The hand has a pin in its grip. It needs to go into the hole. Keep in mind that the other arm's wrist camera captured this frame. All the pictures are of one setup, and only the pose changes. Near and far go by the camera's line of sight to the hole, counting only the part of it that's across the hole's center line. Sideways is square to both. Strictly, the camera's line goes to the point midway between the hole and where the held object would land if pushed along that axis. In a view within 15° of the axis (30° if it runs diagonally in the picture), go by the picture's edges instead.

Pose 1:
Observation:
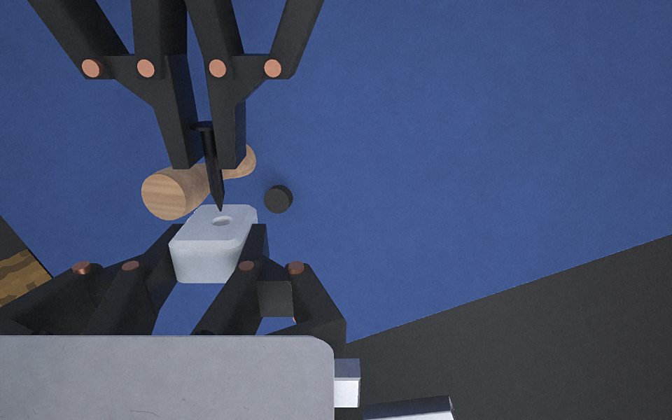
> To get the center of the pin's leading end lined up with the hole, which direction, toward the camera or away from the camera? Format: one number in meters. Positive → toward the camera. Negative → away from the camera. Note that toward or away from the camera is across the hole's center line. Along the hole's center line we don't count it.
-0.0002
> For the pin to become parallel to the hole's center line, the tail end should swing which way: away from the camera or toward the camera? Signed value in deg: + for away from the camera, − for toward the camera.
0
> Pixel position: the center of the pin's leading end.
(220, 211)
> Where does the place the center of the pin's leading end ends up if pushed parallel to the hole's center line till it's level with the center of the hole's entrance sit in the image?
(222, 221)

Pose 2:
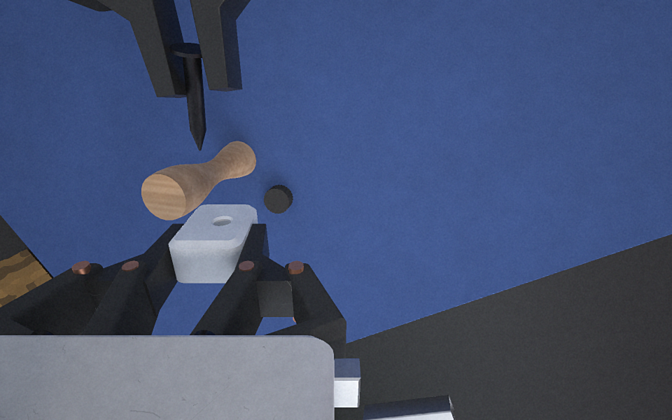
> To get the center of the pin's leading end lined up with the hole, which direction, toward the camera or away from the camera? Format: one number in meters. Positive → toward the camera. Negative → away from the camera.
-0.0018
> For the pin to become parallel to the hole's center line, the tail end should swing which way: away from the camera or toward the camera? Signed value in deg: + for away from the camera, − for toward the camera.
14
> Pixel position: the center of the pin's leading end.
(199, 150)
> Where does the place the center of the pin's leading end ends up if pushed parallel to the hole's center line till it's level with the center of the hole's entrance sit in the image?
(212, 224)
